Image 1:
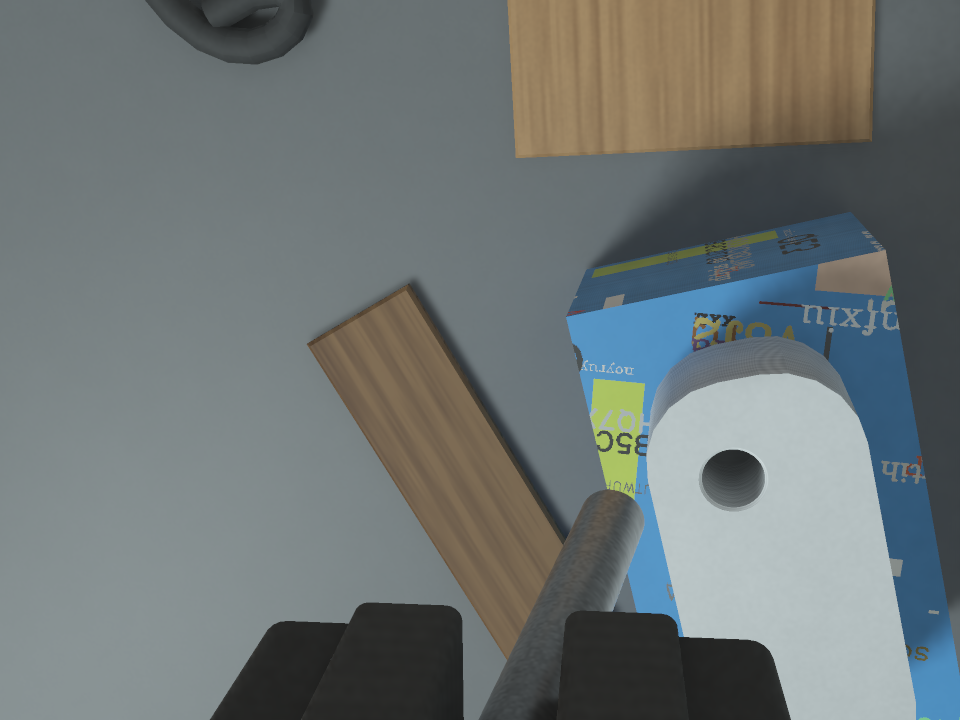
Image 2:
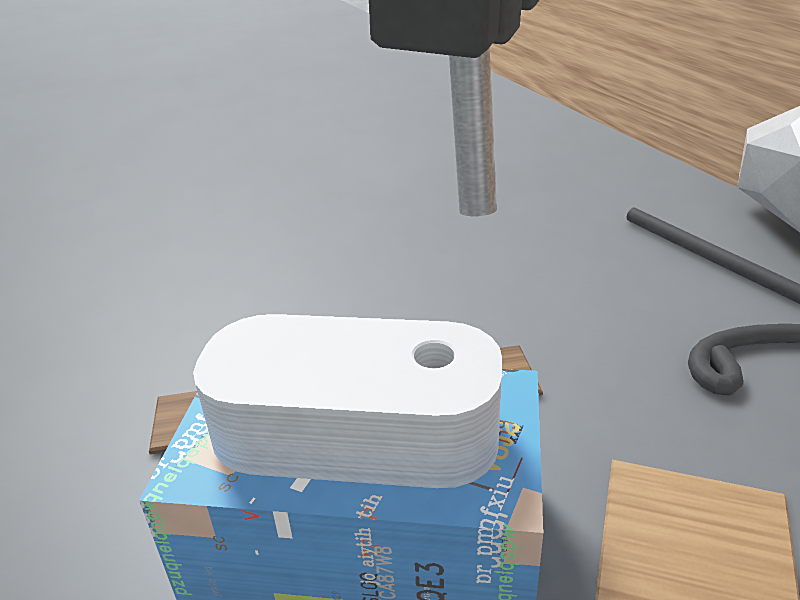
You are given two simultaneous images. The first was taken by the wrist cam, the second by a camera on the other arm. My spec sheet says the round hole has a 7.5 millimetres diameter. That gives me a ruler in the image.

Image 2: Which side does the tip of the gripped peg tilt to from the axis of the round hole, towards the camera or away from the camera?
Towards
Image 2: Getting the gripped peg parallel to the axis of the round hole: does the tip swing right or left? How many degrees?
3.7° left
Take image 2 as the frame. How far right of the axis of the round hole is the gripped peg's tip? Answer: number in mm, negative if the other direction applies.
7.9
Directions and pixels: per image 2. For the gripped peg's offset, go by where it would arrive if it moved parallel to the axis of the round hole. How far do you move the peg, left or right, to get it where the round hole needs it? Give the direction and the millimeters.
7.9 mm left
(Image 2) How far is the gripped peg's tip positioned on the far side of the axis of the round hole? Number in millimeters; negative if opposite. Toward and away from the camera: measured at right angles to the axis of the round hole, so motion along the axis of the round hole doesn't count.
11.3
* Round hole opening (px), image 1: [733, 479]
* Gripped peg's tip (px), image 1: [612, 518]
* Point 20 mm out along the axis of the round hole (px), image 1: [740, 549]
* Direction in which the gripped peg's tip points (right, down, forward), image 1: [0.31, -0.37, 0.88]
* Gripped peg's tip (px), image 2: [478, 210]
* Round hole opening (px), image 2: [434, 353]
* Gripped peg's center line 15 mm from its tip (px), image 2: [473, 124]
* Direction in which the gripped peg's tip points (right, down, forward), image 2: [0.10, 0.91, 0.41]
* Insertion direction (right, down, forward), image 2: [0.04, 0.82, 0.57]
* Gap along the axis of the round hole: 23.3 mm
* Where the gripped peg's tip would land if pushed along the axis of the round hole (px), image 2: [476, 317]
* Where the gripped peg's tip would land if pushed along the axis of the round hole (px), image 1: [624, 442]
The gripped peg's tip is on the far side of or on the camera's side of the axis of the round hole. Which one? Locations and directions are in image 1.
Camera's side
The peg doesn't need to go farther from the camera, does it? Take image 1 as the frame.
Yes, it does.
